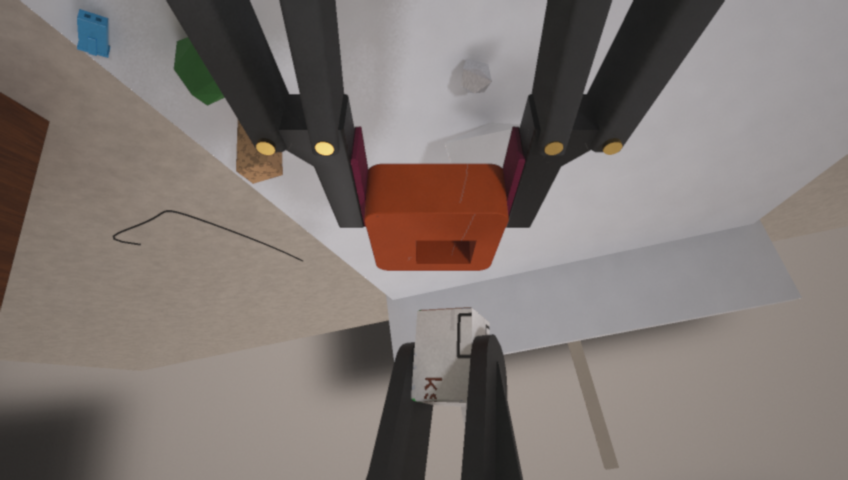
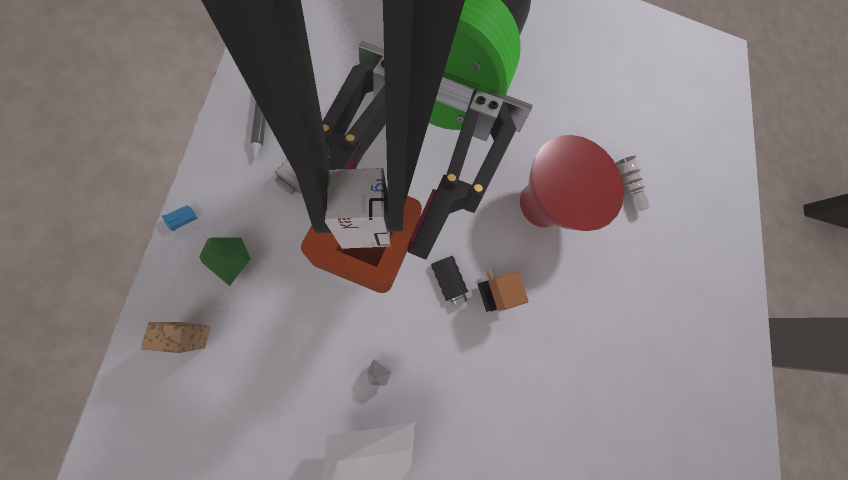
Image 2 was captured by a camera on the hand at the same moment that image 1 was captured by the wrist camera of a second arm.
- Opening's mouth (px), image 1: (444, 253)
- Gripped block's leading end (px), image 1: (454, 315)
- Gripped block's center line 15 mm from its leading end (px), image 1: (453, 361)
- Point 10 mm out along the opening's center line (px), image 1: (445, 279)
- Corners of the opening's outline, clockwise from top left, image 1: (415, 240), (476, 240), (470, 264), (416, 264)
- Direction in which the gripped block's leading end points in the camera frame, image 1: [0.06, -0.90, 0.43]
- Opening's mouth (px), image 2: (365, 239)
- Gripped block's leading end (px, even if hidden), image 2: (366, 225)
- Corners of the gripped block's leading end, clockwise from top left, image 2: (345, 207), (387, 205), (388, 245), (344, 247)
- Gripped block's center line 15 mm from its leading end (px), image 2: (360, 210)
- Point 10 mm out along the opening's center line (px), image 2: (364, 231)
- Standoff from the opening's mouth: 22.3 mm
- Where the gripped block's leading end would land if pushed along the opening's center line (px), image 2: (369, 244)
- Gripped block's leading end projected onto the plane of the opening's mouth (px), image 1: (452, 254)
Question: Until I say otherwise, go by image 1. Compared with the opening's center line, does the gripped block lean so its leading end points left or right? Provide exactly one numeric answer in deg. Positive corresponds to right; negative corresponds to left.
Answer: +4
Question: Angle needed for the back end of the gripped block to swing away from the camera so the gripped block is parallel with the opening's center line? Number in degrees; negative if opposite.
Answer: -1
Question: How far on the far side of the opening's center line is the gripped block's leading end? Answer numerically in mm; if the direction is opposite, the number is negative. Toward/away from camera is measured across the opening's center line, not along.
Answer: +1.7
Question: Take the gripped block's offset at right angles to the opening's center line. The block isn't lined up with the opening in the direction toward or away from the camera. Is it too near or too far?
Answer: Too far
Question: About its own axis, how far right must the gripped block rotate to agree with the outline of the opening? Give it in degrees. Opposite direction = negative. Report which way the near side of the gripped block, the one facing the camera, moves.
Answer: +25
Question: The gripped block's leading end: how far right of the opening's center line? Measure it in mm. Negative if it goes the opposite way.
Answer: +2.7
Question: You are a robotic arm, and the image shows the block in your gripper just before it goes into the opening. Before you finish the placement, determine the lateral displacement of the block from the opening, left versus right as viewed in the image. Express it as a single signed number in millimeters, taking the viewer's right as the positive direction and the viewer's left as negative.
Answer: +2.7 mm
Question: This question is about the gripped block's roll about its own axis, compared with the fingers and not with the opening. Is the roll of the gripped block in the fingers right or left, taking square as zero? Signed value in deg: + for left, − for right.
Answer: 0
